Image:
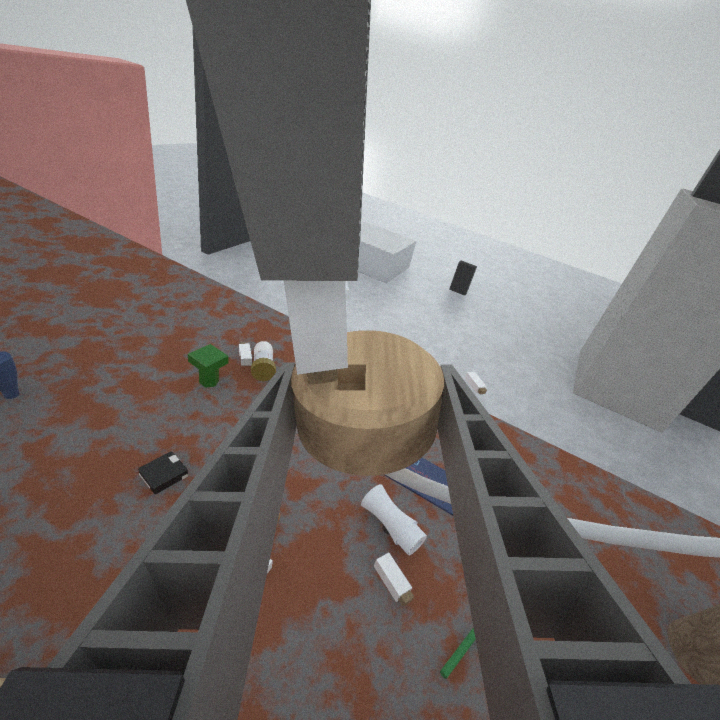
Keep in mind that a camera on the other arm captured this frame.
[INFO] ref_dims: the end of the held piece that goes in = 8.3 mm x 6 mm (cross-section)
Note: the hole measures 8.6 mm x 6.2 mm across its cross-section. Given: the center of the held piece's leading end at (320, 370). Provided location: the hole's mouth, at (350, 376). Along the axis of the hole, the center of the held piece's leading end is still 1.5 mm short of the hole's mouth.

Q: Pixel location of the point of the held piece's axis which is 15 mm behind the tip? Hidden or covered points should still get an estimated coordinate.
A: (315, 310)
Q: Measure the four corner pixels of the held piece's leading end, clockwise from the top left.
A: (306, 360), (330, 357), (336, 381), (309, 384)
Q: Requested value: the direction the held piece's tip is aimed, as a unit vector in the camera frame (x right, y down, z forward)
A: [0.00, 0.74, 0.67]
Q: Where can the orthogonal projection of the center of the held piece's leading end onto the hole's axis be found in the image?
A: (350, 371)
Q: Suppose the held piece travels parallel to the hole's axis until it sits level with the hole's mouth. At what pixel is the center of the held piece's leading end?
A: (321, 376)
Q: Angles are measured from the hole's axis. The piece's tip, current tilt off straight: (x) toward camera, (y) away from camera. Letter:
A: y
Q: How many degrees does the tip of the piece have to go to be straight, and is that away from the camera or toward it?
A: 6°, toward the camera
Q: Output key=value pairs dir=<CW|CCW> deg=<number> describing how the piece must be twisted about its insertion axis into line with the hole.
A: dir=CW deg=12
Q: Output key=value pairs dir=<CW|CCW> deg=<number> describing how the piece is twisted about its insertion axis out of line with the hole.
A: dir=CCW deg=12
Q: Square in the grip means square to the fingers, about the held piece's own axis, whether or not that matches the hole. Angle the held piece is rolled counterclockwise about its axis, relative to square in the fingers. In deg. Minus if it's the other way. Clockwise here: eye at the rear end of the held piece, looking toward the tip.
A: +12
